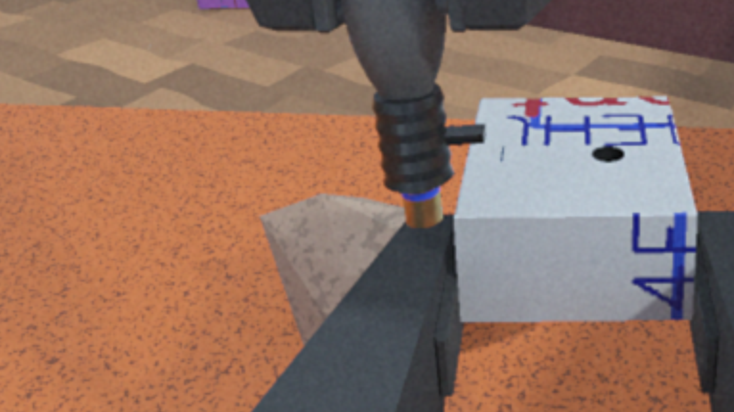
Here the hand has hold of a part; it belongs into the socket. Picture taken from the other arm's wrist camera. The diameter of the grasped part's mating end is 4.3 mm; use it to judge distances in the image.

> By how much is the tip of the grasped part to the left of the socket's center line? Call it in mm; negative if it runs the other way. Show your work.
Tip at (424, 219), socket at (608, 154)
Gap along the axis ≈ 3.0 mm
Pushed straight in, it lands at (426, 240)
Its miss has a component of 183.3 px to the left
Scale that way ≈ 7.84 px/mm
Offset = 183.3 / 7.84 = 23.4 mm
So: 23.4

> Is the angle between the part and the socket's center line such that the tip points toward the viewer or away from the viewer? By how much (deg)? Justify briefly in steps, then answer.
Tip at (424, 219)
20 mm back along its center line: (402, 55)
If it were straight, that would be at (411, 60)
The difference has a component of 6.8 px away from the viewer
At about 3.76 px/mm, that's 6.8 / 3.76 = 1.8 mm
Its tail end leans asin(1.8 / 20) = 5° that way, so its tip points toward the viewer
So: 5° toward

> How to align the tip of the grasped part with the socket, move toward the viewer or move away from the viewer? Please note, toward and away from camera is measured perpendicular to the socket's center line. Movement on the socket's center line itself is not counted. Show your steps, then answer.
Tip at (424, 219), socket at (608, 154)
Gap along the axis ≈ 3.0 mm
Pushed straight in, it lands at (426, 240)
Its miss has a component of 77.7 px toward the viewer
Scale that way ≈ 4.24 px/mm
Offset = 77.7 / 4.24 = 18.3 mm
So: Away

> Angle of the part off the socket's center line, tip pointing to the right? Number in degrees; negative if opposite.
4
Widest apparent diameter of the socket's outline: 33 px
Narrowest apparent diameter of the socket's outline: 16 px
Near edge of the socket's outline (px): (610, 162)
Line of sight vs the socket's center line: 60°
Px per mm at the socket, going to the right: 7.2
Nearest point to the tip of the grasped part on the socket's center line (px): (608, 135)
